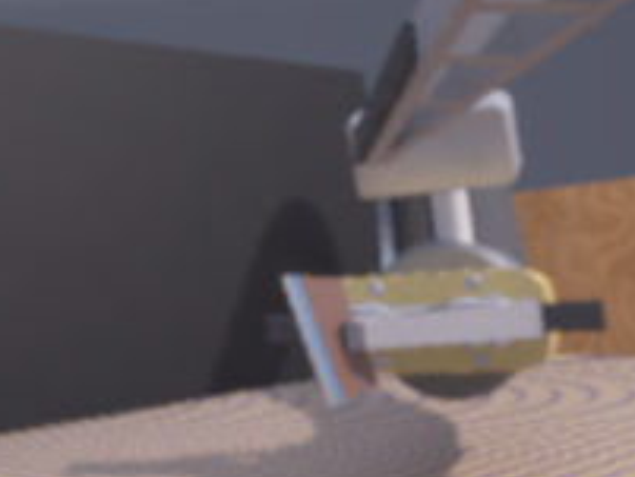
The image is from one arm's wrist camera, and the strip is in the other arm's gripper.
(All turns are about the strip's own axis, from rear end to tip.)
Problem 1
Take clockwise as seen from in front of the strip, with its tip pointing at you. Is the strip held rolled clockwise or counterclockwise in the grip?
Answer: Counterclockwise
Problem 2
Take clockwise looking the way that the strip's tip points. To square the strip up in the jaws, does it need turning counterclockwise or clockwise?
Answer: Counterclockwise
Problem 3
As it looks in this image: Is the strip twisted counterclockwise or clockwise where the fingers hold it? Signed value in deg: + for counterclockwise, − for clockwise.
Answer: 16.3
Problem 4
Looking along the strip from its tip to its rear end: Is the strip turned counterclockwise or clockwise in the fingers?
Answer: Counterclockwise
